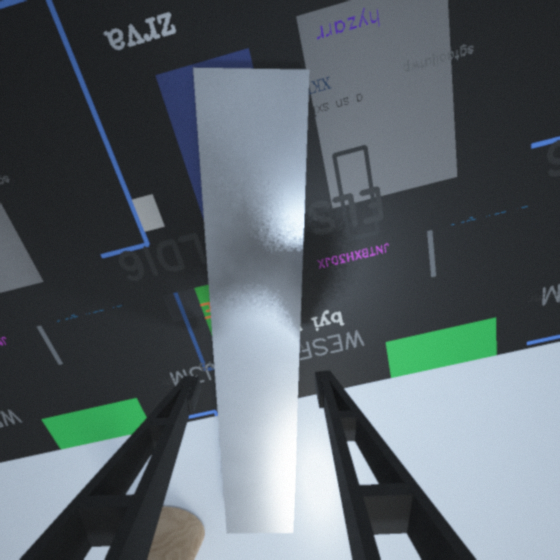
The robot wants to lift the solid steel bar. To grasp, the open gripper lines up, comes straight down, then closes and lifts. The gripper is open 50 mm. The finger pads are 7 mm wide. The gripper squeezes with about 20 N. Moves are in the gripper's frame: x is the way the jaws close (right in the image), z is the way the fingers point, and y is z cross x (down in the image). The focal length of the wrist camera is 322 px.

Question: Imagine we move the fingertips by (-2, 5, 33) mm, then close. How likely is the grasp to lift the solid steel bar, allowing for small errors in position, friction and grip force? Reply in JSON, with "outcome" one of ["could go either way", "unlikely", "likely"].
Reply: {"outcome": "likely"}

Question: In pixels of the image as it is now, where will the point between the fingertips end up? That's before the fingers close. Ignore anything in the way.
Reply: (257, 348)

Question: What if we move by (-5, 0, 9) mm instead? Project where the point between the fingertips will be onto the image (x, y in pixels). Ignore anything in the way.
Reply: (248, 368)
